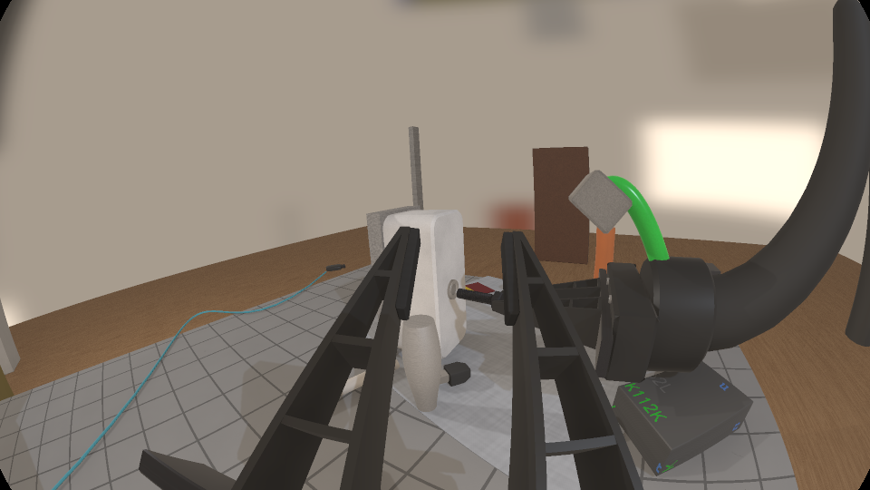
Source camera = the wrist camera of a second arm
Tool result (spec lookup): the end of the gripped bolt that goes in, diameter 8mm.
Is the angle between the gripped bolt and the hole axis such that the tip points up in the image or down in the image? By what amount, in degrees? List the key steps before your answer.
Tip at (459, 293)
20 mm back along its center line: (481, 297)
If it were straight, that would be at (483, 296)
The difference has a component of 1.7 px down in the image
At about 1.35 px/mm, that's 1.7 / 1.35 = 1.3 mm
Its back end leans asin(1.3 / 20) = 4° that way, so its tip points up in the image
=> 4 degrees up
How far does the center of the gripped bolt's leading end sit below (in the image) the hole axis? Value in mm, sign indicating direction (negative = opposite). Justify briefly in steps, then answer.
Tip at (459, 293), hole at (454, 289)
Gap along the axis ≈ 7.5 mm
Pushed straight in, it lands at (450, 292)
Its miss has a component of 2.9 px down in the image
Scale that way ≈ 1.26 px/mm
Offset = 2.9 / 1.26 = 2.3 mm
=> 2.3
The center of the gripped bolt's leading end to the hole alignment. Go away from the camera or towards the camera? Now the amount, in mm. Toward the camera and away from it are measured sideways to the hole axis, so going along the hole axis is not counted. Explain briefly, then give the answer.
Tip at (459, 293), hole at (454, 289)
Gap along the axis ≈ 7.5 mm
Pushed straight in, it lands at (450, 292)
Its miss has a component of 4.2 px towards the camera
Scale that way ≈ 0.53 px/mm
Offset = 4.2 / 0.53 = 7.9 mm
=> 7.9 mm away
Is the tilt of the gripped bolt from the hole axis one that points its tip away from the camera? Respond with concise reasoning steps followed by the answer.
If it were straight, the gripped bolt would be seen about 67° from end-on
It's seen about 59° from end-on
Its back end leans 67 - 59 = 8° towards the camera, so its tip points away from the camera
=> yes
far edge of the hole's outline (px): (457, 290)
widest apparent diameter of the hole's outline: 11 px
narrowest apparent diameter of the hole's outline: 5 px
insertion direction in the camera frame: [-0.88, -0.05, 0.48]
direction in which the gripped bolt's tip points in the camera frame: [-0.79, -0.08, 0.61]
